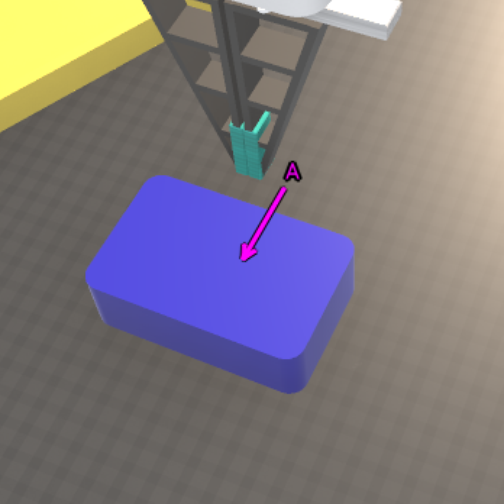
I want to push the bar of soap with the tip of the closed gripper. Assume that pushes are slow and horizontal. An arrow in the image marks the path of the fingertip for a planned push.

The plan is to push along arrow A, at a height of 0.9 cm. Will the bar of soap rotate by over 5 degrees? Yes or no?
No
